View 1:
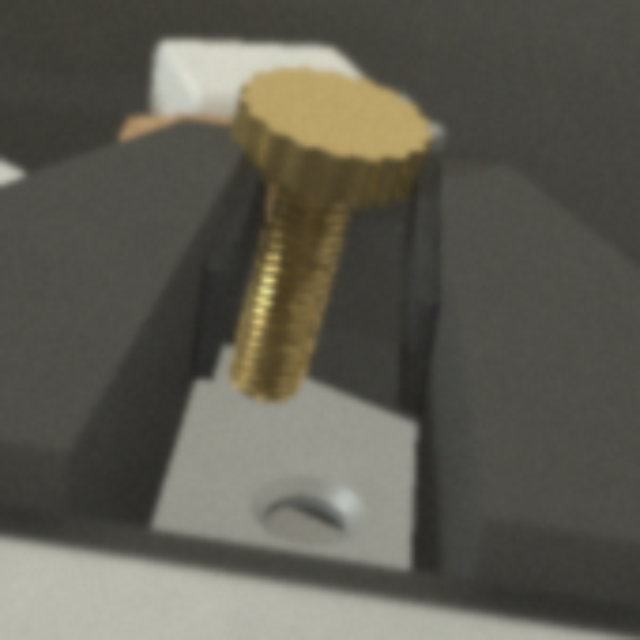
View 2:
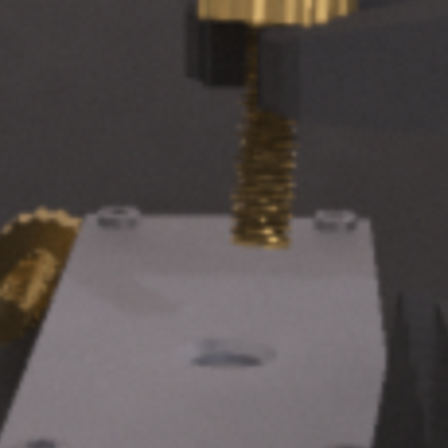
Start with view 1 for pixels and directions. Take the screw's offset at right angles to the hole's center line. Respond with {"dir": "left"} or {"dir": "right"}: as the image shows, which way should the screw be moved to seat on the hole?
{"dir": "right"}

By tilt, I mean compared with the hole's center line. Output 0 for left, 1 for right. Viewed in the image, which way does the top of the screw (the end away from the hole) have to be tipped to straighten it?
0

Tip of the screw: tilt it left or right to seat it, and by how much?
Right by 6°

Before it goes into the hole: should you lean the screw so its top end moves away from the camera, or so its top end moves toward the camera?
away

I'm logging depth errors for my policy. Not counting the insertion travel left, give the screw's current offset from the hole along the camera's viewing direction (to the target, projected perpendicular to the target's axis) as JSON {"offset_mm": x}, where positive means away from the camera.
{"offset_mm": -1.2}

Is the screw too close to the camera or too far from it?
Too close
